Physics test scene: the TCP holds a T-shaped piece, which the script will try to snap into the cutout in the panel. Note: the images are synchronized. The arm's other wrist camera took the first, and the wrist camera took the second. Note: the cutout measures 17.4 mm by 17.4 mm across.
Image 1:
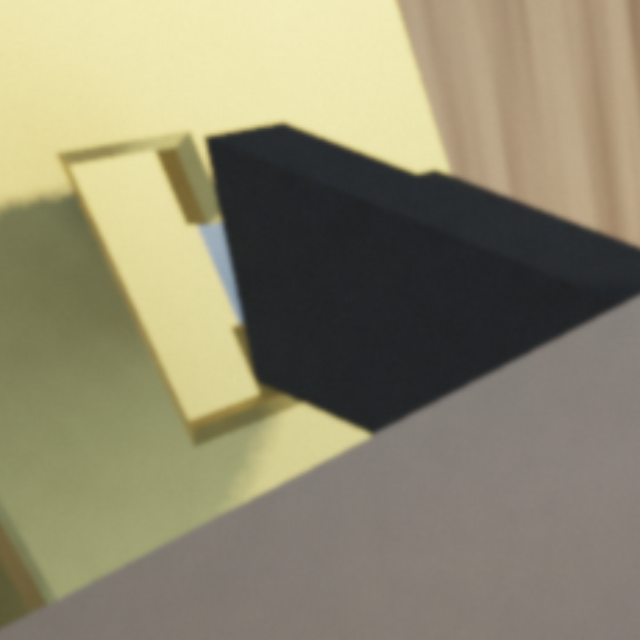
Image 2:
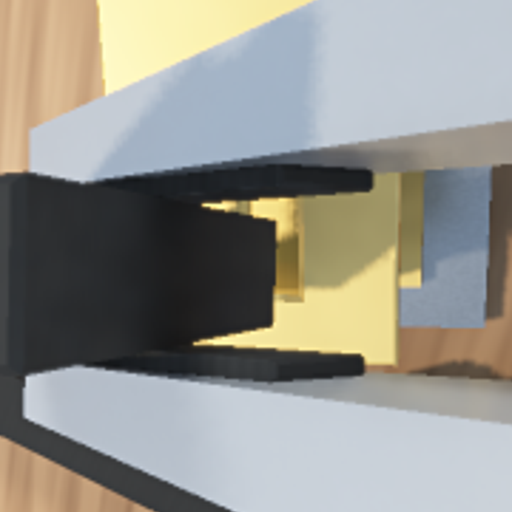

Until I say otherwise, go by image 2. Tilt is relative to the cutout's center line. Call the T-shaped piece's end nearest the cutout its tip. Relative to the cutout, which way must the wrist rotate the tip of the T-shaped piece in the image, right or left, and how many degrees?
Left, 5 degrees
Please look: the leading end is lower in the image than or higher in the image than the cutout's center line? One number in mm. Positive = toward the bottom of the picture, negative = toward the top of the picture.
2.6
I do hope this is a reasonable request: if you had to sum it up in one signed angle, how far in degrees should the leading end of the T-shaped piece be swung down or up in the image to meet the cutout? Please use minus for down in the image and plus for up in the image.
+18°
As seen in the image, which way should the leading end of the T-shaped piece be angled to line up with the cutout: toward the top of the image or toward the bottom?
top
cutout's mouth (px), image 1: (268, 269)
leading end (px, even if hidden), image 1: (333, 230)
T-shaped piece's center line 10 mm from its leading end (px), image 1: (448, 278)
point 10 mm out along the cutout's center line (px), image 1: (364, 270)
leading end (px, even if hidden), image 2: (216, 274)
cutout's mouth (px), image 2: (232, 245)
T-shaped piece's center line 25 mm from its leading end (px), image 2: (171, 274)
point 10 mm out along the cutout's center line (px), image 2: (217, 264)
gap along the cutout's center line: 7.3 mm
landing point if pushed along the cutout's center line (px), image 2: (227, 259)
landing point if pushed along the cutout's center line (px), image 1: (264, 231)
